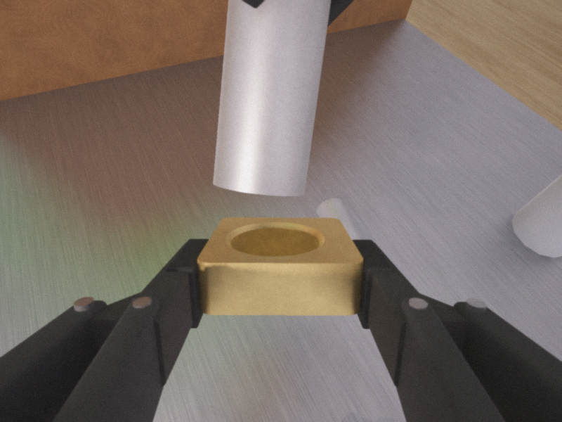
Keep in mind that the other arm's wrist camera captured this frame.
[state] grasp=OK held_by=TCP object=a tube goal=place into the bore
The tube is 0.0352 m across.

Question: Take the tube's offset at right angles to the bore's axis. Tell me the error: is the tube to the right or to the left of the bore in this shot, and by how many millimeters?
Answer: To the left, 6.2 millimeters
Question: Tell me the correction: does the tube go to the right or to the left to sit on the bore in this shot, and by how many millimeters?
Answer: To the right, 6.2 millimeters
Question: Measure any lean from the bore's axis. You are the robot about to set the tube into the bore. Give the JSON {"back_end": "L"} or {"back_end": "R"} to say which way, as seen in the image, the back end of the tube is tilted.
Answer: {"back_end": "R"}
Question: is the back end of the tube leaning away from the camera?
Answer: yes
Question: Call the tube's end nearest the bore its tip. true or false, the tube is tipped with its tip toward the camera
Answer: true
